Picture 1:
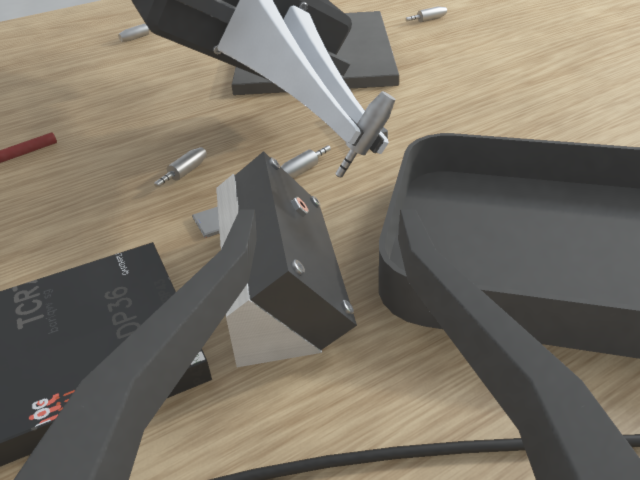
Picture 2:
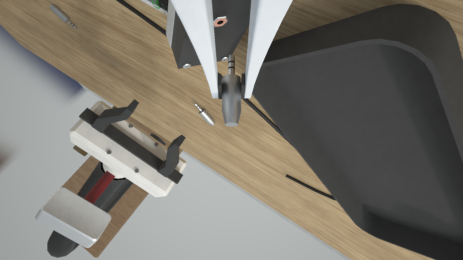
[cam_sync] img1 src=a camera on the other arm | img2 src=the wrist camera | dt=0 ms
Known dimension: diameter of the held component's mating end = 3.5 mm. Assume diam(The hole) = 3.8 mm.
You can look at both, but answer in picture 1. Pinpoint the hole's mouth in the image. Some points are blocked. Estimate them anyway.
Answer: (302, 204)
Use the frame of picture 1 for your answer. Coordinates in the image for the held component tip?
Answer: (338, 176)
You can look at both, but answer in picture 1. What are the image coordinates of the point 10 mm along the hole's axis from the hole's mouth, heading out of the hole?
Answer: (320, 190)
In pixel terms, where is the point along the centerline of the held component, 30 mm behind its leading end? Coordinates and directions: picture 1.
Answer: (376, 115)
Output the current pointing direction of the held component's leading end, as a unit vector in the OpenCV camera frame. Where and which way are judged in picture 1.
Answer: [-0.50, 0.77, 0.40]
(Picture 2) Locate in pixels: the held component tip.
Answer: (231, 55)
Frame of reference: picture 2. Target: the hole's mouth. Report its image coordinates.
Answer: (220, 22)
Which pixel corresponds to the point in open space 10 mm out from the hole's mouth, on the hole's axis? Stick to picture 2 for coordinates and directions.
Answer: (225, 38)
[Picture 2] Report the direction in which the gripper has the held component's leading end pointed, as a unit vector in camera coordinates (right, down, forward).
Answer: [0.00, -0.95, 0.31]
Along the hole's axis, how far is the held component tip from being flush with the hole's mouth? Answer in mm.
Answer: 20 mm
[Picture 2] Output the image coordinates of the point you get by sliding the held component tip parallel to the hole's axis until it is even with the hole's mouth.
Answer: (220, 22)
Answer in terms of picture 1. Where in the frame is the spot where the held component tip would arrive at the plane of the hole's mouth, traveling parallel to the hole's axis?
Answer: (302, 204)
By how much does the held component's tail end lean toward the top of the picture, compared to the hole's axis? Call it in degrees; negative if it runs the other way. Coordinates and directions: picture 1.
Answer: +18.9
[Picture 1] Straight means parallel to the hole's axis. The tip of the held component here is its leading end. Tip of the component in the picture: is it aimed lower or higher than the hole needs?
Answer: lower
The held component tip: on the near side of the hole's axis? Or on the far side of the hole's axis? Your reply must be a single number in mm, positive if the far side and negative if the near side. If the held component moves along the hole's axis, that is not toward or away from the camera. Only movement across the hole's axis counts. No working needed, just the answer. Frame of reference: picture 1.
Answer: 0
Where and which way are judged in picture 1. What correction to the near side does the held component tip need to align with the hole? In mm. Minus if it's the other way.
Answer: 0
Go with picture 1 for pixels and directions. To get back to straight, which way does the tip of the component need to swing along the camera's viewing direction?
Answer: Toward the camera
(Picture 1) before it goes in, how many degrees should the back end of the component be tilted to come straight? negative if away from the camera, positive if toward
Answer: -7.4°
